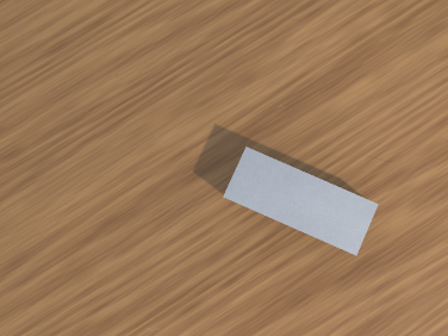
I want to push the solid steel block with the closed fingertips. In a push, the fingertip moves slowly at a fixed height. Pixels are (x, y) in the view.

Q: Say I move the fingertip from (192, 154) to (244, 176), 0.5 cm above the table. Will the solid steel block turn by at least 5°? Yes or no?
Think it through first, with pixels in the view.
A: In the view, it goes mostly right.
The center of mass is at (301, 201).
The push's line passes through the center of mass.
Pushing right, through the center of mass, slides it with almost no turn.
Answer: No
